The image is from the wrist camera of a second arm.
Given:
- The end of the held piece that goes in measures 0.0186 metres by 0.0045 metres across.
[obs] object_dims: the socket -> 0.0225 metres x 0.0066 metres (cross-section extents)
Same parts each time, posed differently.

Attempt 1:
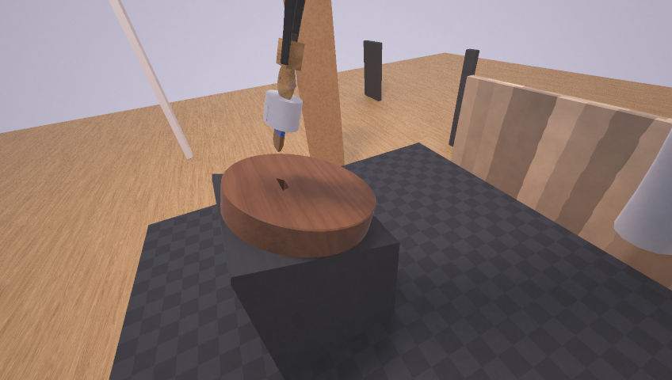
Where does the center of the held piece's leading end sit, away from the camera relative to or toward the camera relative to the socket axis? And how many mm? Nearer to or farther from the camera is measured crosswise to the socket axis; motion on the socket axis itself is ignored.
away, 5.4 mm

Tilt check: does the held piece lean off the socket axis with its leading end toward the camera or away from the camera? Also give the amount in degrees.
0.0°
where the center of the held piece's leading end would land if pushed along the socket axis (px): (274, 179)

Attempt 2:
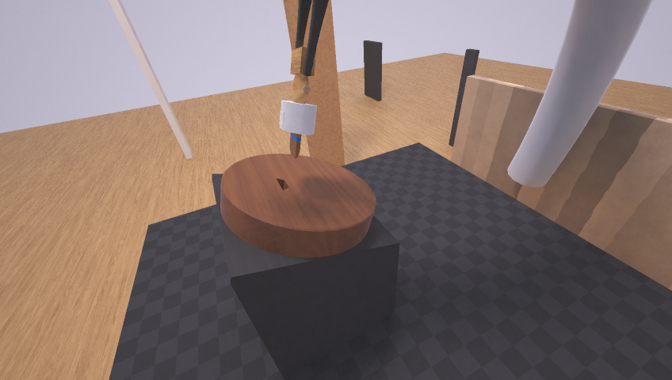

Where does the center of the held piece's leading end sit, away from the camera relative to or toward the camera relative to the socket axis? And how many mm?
away, 2.1 mm

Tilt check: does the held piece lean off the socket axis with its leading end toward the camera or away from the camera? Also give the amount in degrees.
toward, 8.7°
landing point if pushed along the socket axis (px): (290, 183)

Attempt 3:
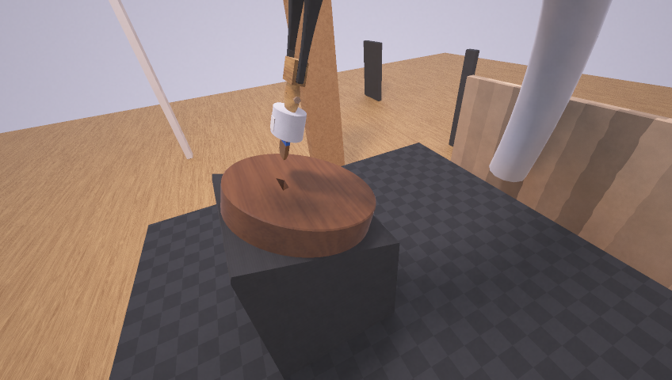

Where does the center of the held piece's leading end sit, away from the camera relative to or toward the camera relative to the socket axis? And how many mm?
away, 16.7 mm

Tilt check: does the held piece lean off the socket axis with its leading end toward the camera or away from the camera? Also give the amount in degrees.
0.0°
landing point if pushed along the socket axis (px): (281, 175)

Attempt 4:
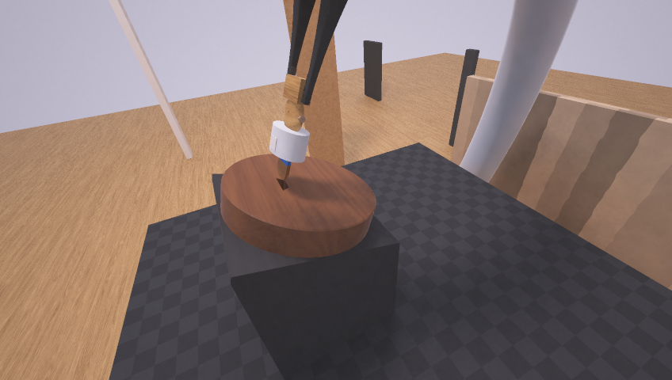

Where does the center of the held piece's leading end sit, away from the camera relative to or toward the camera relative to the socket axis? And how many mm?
toward, 1.5 mm

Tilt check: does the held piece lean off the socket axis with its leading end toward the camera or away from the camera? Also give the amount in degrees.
toward, 3.9°
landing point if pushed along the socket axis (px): (281, 184)

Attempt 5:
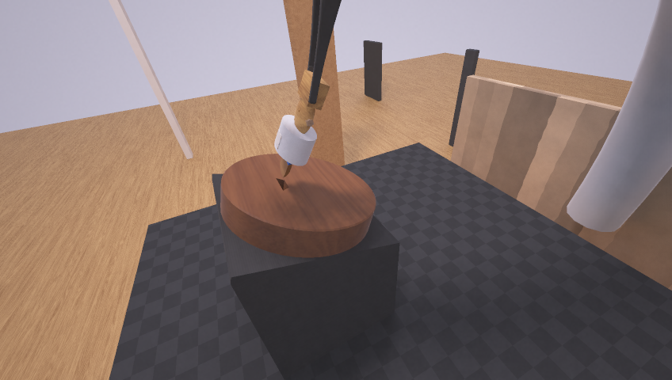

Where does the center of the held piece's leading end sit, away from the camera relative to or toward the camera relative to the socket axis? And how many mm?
toward, 4.9 mm

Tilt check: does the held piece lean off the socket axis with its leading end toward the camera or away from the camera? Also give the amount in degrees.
away, 5.9°
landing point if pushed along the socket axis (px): (281, 186)

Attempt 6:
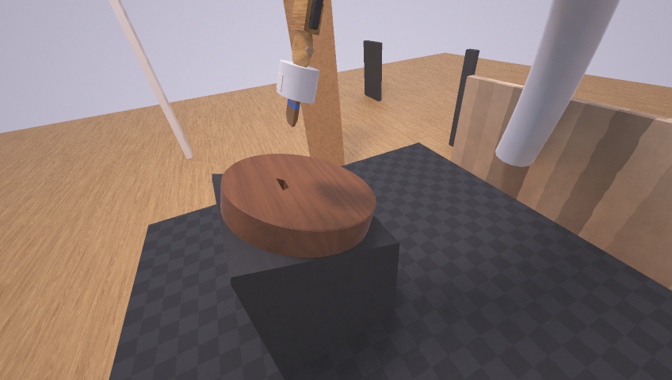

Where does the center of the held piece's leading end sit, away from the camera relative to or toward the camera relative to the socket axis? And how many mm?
0.0 mm

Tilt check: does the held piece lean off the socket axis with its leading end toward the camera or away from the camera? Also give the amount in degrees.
0.0°
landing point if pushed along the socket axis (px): (283, 183)

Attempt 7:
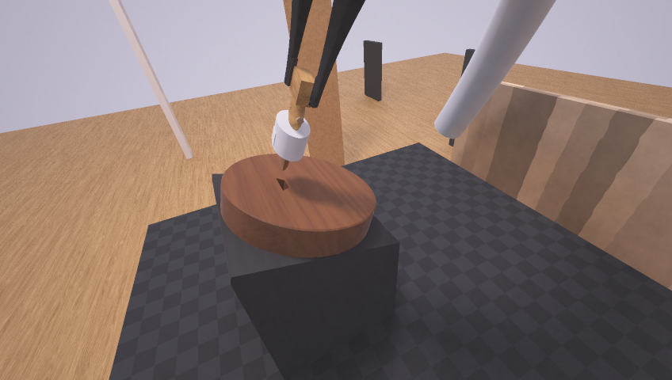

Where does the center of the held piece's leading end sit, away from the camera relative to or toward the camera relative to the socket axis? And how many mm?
away, 7.3 mm

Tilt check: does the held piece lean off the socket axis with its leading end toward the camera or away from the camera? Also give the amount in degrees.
away, 12.5°
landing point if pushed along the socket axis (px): (281, 179)

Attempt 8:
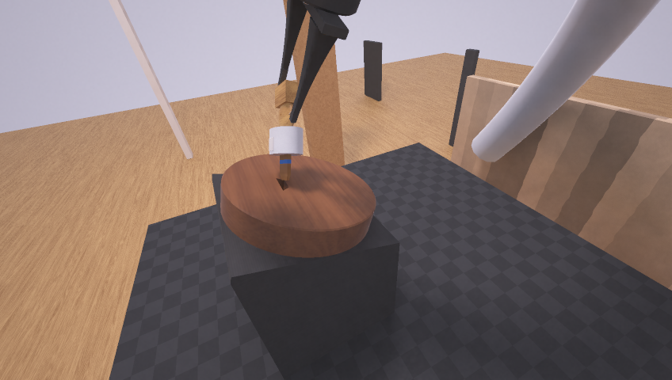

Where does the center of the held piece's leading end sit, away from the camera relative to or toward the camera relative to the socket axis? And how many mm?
away, 0.7 mm

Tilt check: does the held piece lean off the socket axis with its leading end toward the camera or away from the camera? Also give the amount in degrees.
toward, 25.5°
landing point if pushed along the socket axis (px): (285, 183)
